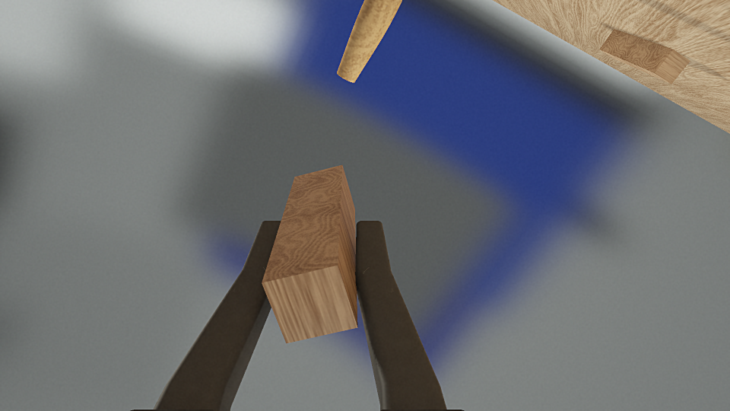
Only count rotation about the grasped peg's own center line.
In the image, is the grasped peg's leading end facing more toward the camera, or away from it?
Away
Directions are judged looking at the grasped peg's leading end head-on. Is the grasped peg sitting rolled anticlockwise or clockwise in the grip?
Clockwise
